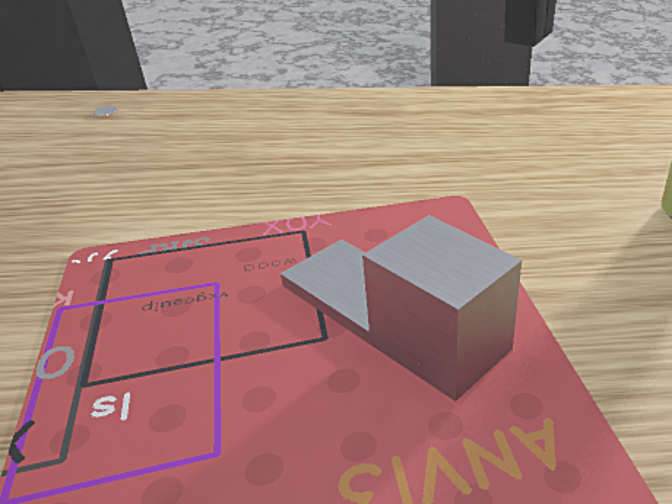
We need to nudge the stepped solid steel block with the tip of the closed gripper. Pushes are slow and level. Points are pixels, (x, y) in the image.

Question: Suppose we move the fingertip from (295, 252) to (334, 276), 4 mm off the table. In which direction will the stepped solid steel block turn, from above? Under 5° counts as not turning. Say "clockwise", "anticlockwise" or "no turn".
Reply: no turn
